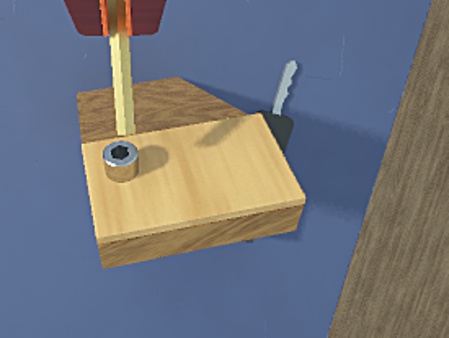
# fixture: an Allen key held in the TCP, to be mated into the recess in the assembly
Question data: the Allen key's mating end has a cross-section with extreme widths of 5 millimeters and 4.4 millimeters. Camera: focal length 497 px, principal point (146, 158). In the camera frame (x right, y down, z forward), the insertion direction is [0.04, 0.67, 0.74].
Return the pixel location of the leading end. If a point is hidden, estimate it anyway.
(126, 134)
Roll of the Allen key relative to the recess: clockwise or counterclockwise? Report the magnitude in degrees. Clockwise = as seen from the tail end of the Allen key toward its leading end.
Can't tell exactly from this view: probably between 34 degrees clockwise and 6 degrees clockwise. I'd look again from closer, or from another side.
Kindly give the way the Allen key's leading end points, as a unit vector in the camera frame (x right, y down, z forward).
[0.06, 0.97, 0.23]
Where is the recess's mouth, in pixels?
(120, 152)
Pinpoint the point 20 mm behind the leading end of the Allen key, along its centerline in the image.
(120, 52)
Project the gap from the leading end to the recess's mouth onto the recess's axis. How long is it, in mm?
9 mm
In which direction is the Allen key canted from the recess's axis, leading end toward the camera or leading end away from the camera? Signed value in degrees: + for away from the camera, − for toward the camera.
-35
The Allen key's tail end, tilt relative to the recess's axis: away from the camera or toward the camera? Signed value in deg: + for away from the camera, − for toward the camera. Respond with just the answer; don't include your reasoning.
35
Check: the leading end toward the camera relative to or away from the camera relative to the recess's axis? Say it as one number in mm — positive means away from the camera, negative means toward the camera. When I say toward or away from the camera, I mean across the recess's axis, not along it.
-3
